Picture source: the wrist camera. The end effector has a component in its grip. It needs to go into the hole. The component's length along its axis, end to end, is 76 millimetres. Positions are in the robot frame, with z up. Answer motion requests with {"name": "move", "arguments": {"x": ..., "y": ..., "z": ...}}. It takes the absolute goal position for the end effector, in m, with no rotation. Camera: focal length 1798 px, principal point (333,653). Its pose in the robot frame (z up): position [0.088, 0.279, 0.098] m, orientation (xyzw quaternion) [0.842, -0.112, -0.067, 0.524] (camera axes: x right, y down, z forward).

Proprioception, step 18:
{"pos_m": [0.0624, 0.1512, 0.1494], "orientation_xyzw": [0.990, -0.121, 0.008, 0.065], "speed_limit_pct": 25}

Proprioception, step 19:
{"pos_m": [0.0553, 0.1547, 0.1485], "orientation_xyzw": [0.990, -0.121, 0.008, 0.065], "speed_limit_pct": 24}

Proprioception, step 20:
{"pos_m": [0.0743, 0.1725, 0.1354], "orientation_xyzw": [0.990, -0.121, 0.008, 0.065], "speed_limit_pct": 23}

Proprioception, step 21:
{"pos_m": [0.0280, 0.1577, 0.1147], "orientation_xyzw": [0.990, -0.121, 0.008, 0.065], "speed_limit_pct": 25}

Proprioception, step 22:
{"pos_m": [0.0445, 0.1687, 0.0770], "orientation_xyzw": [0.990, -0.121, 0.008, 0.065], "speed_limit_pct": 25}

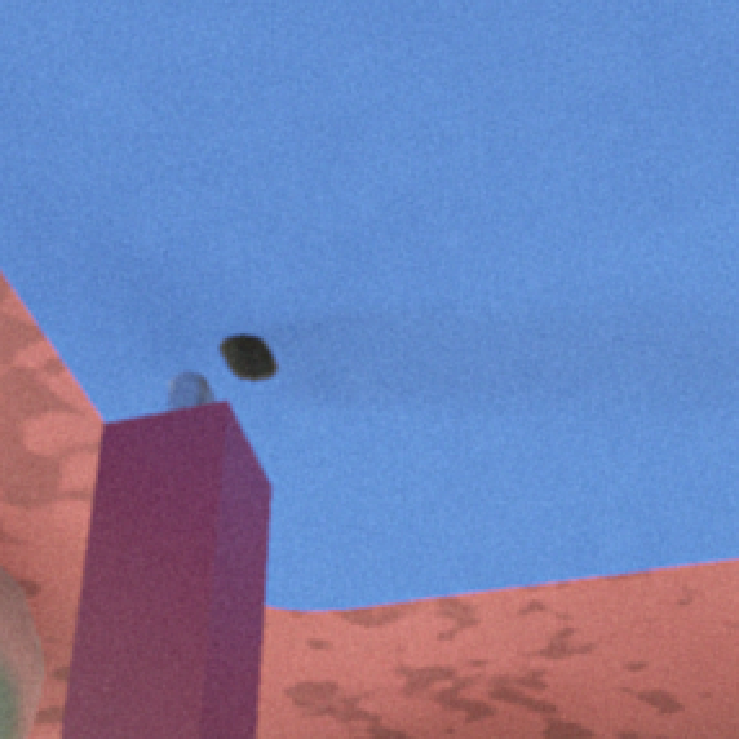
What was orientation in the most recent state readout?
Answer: [0.990, -0.121, 0.008, 0.065]
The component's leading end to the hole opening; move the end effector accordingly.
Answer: {"name": "move", "arguments": {"x": 0.0486, "y": 0.1669, "z": 0.0728}}
